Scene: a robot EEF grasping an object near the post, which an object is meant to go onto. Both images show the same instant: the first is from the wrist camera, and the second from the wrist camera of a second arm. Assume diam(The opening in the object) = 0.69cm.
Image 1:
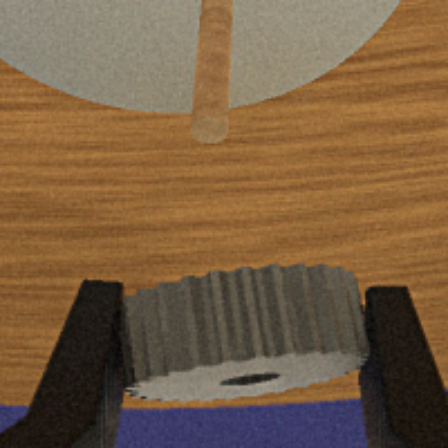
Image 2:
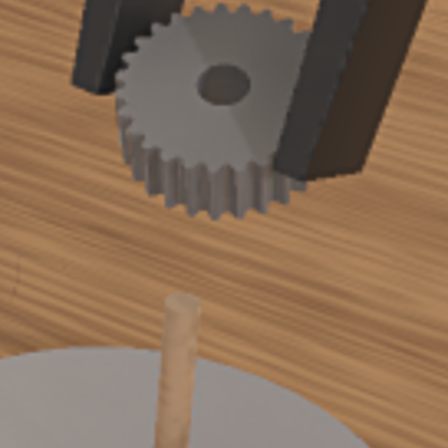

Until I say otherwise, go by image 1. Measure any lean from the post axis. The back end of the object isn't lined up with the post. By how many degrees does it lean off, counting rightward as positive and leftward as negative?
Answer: +10°
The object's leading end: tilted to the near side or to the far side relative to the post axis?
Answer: Near side
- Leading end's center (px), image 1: (237, 297)
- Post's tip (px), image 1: (209, 131)
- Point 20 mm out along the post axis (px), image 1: (201, 240)
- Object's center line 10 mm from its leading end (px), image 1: (249, 377)
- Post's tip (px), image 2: (182, 302)
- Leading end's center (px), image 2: (224, 134)
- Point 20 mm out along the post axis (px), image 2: (192, 181)
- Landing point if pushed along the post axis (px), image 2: (208, 314)
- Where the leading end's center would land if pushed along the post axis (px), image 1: (241, 131)
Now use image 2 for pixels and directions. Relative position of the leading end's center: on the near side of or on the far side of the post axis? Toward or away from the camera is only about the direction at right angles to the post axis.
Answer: Near side
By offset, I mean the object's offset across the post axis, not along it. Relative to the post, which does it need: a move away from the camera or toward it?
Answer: away
